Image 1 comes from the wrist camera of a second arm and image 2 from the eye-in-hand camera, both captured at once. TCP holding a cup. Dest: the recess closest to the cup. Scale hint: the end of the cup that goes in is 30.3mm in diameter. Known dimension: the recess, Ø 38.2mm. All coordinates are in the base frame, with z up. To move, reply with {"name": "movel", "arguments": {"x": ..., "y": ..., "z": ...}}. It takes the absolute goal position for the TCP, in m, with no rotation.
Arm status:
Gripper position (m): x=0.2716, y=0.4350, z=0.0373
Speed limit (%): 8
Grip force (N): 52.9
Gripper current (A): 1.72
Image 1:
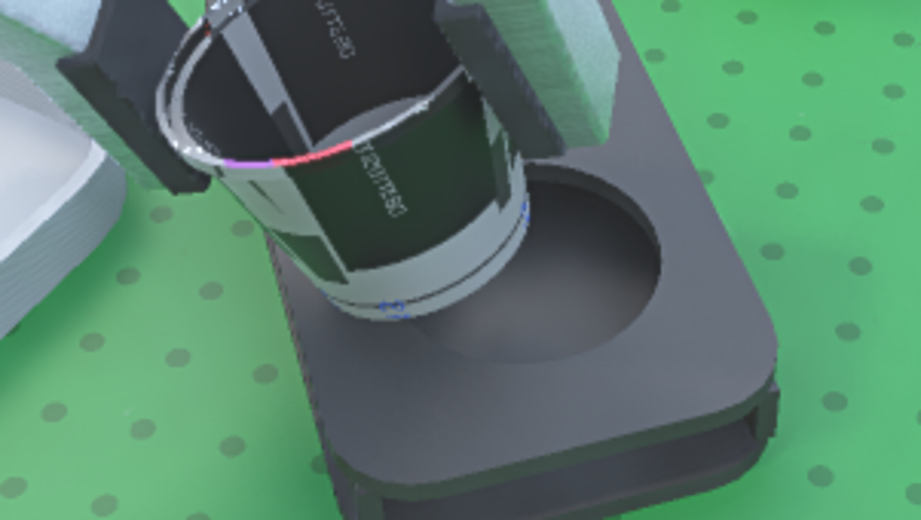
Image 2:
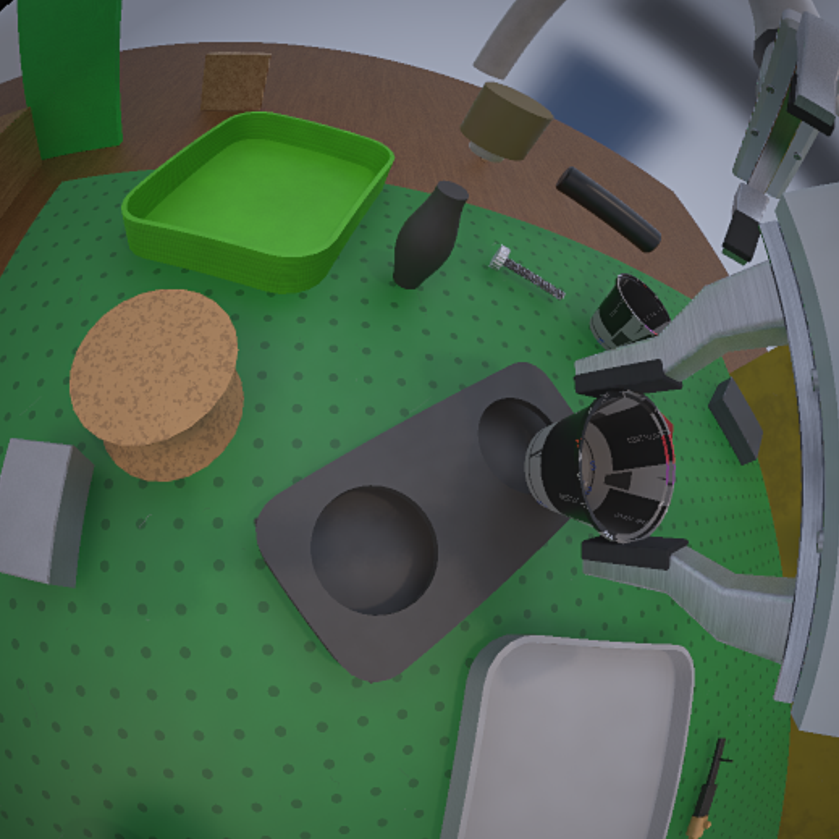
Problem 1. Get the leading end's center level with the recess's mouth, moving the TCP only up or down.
{"name": "movel", "arguments": {"x": 0.2716, "y": 0.4350, "z": 0.0287}}
